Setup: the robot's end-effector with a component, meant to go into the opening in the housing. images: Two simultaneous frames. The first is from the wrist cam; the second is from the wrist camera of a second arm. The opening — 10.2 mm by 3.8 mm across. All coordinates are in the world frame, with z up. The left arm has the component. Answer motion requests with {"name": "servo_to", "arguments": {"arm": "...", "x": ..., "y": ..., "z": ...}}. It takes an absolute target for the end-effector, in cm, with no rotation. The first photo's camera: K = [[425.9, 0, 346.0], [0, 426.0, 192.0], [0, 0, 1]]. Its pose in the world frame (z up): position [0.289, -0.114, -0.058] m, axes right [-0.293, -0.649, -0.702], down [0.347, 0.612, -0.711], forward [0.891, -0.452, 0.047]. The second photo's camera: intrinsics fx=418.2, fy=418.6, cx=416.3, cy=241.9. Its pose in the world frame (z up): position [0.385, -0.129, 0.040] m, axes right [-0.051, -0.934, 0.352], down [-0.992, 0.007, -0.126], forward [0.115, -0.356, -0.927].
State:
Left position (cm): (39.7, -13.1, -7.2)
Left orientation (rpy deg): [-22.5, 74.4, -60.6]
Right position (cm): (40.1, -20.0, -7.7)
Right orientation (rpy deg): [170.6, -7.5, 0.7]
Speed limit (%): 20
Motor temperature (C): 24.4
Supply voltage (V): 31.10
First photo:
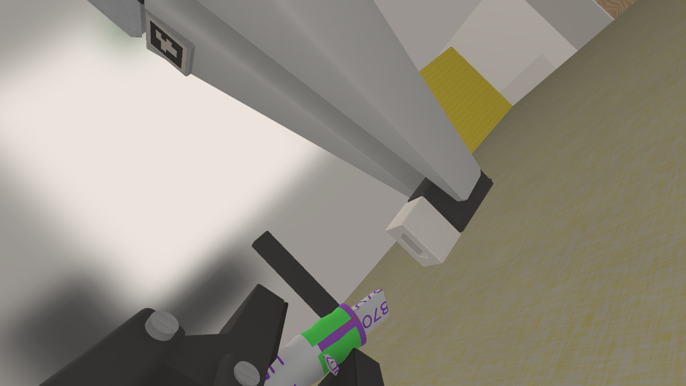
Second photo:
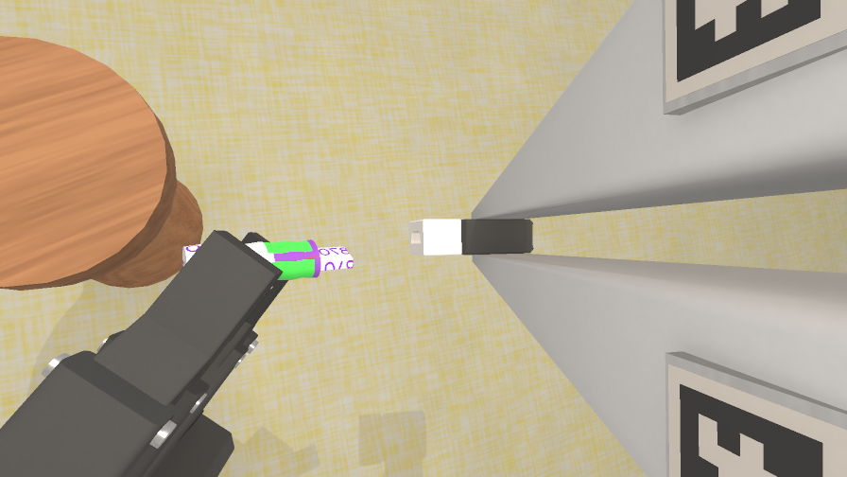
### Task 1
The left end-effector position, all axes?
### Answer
(39.7, -13.1, -7.2)
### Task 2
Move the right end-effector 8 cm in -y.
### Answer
{"name": "servo_to", "arguments": {"arm": "right", "x": 40.1, "y": -28.0, "z": -7.7}}
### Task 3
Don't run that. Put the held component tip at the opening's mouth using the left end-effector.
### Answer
{"name": "servo_to", "arguments": {"arm": "left", "x": 40.2, "y": -15.1, "z": -6.9}}
